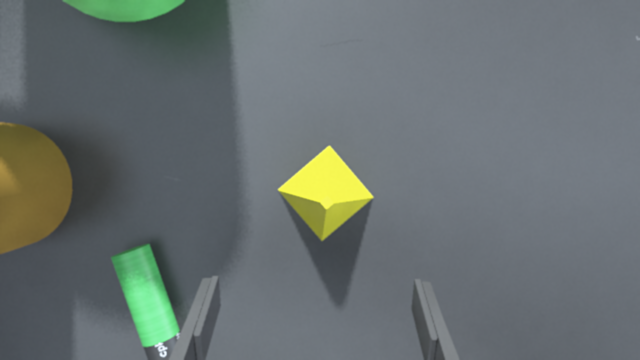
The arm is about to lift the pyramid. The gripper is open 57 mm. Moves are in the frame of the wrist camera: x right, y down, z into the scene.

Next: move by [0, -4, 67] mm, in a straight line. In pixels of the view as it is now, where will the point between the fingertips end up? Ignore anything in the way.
[317, 248]

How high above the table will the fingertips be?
11 mm

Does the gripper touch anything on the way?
No

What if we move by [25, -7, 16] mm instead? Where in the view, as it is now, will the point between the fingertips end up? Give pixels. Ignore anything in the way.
[393, 260]

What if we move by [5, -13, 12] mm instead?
[332, 243]

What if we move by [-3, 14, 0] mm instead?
[305, 337]

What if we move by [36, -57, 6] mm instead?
[434, 101]

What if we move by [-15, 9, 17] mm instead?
[272, 308]
